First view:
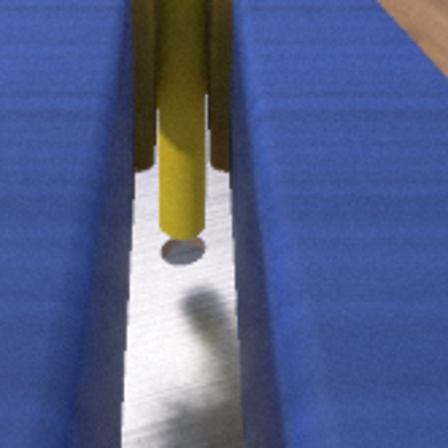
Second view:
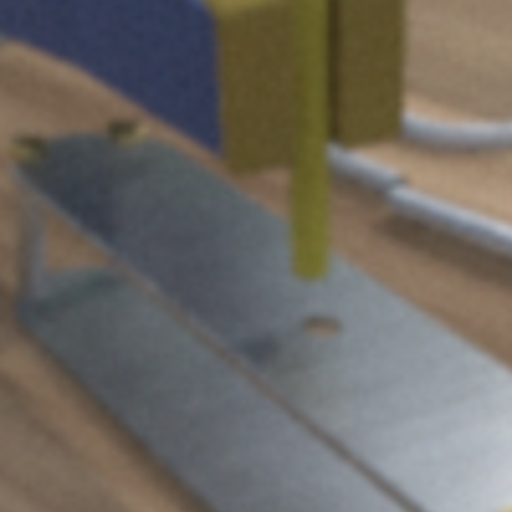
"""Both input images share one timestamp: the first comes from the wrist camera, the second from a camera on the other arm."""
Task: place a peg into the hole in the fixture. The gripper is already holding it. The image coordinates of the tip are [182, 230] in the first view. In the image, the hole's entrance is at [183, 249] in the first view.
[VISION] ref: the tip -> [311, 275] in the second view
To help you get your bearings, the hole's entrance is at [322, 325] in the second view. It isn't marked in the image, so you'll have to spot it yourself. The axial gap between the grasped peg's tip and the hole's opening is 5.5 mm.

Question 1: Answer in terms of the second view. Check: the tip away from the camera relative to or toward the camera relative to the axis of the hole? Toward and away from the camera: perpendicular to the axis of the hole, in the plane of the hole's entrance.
Away

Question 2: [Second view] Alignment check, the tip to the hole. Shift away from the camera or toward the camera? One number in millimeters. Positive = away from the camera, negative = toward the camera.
-2.6

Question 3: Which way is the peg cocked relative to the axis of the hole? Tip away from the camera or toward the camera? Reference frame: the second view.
Away

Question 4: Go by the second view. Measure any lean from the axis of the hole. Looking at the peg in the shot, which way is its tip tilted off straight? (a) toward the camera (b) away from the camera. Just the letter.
b

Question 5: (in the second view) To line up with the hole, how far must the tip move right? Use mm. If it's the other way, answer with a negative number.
+2.0

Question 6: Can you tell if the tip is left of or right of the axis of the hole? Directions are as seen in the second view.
Left
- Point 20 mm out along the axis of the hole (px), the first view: [155, 105]
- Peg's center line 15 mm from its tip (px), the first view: [182, 112]
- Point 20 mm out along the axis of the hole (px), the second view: [338, 176]
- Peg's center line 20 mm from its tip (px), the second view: [308, 130]
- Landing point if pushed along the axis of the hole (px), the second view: [307, 314]
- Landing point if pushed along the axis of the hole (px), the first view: [189, 268]
